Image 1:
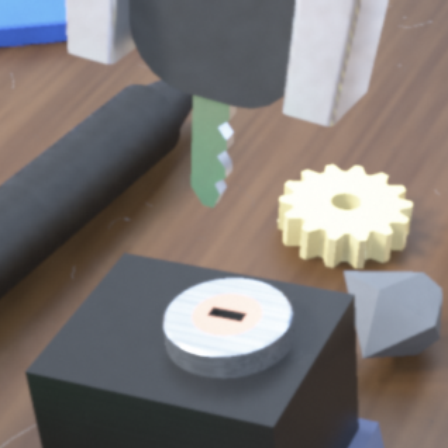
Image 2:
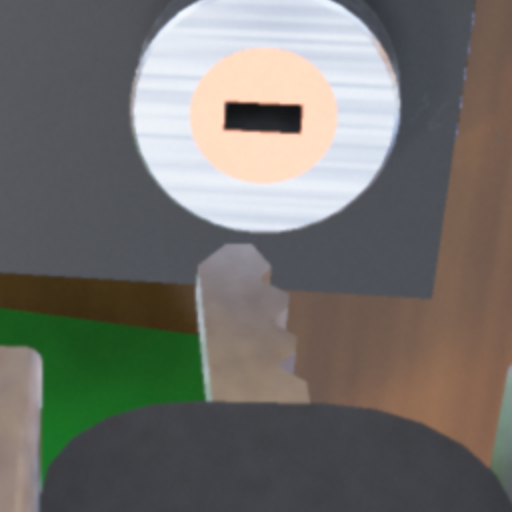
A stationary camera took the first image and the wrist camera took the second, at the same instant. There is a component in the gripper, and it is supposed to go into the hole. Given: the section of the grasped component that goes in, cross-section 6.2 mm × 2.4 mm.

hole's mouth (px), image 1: (227, 314)
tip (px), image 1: (211, 202)
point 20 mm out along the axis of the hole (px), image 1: (217, 215)
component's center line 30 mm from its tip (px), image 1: (216, 35)
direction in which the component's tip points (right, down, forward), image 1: [-0.02, 0.72, 0.69]
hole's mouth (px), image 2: (263, 117)
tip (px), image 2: (237, 258)
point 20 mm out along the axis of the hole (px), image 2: (249, 239)
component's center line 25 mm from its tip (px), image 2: (267, 473)
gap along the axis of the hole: 22.5 mm
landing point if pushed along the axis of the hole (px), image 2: (254, 119)
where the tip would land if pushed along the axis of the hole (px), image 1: (222, 314)
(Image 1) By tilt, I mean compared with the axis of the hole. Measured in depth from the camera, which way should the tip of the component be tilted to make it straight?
Toward the camera
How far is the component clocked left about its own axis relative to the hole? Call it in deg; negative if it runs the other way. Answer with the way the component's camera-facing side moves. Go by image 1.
2
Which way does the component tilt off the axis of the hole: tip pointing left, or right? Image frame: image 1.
left
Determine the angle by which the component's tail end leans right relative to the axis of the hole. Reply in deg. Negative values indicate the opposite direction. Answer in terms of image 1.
7
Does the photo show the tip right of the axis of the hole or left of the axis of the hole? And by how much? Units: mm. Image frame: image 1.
left, 0.7 mm
